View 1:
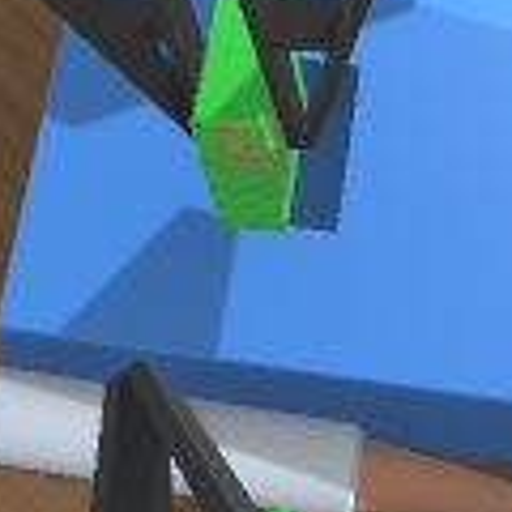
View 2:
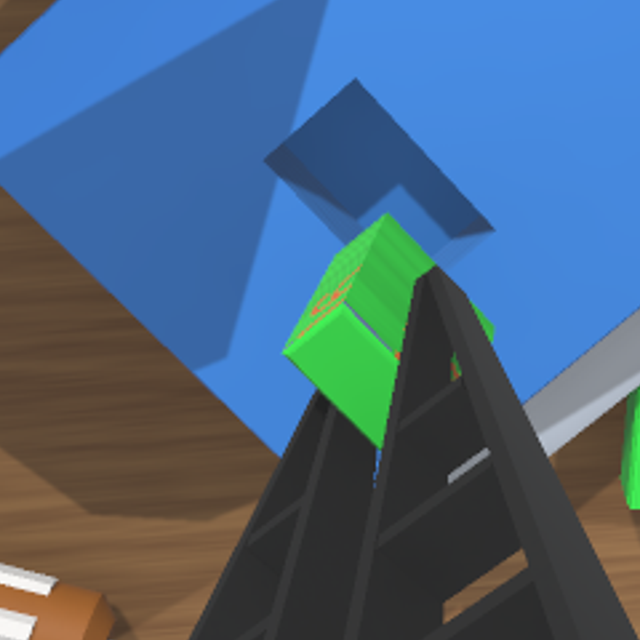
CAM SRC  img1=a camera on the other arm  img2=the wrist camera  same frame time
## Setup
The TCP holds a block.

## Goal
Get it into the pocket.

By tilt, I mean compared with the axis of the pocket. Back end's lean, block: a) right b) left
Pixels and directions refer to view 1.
b
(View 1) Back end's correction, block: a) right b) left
a
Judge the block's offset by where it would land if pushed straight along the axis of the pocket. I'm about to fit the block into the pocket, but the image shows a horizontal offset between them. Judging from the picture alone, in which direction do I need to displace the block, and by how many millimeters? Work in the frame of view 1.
Right, 3 mm.
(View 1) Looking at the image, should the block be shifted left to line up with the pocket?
No
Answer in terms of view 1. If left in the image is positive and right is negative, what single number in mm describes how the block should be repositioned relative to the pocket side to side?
-3 mm
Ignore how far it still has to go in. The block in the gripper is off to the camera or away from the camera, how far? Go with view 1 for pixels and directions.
To the camera, 10 mm.
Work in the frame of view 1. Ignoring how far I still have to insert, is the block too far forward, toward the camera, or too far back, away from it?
It's too far forward.
